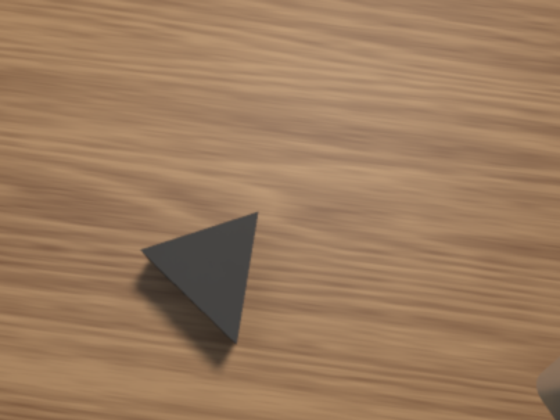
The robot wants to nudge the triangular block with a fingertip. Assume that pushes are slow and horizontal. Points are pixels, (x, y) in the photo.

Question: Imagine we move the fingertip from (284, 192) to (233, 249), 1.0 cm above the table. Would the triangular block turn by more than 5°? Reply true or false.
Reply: false
